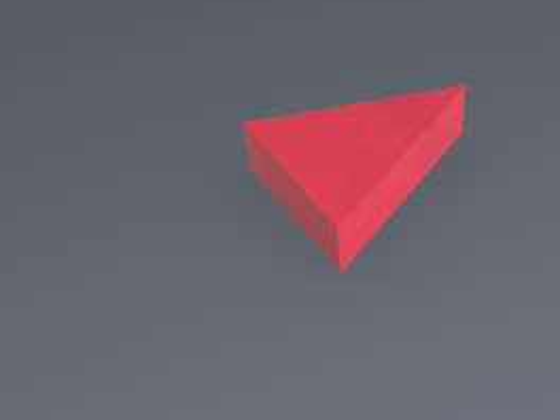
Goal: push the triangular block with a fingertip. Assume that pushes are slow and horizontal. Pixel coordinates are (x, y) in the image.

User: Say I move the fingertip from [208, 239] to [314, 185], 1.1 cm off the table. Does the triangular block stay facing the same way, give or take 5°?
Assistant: Yes.
